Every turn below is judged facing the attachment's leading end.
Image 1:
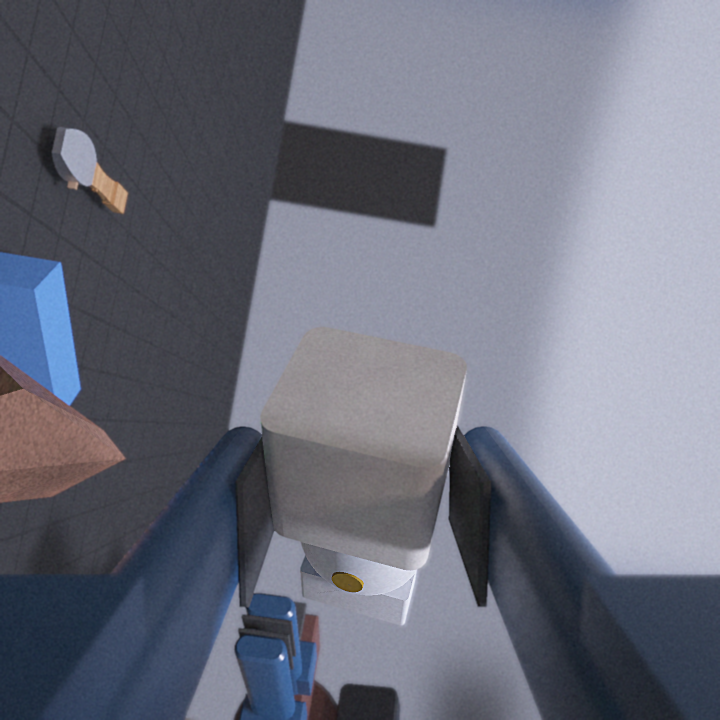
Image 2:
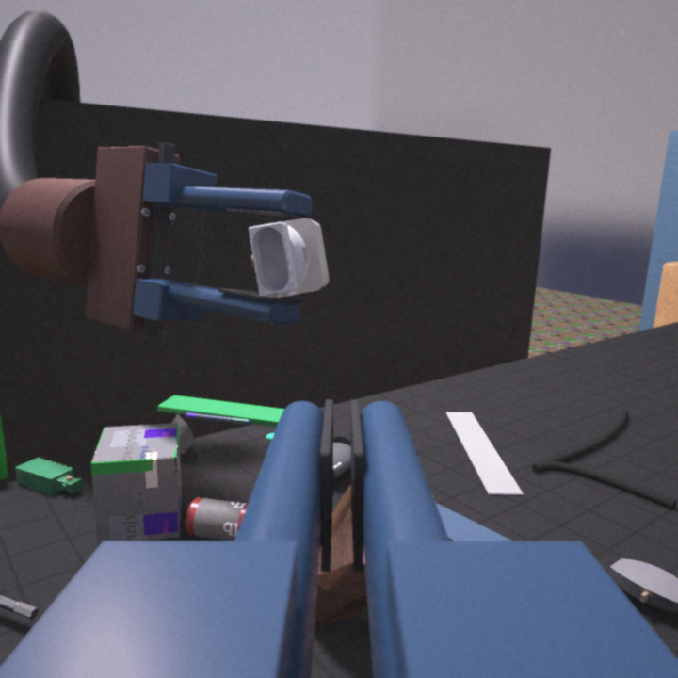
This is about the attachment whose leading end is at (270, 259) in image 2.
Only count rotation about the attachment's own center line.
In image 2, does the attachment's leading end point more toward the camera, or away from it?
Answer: Toward

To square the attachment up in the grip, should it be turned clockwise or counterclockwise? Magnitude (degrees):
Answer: Clockwise, 15.9°
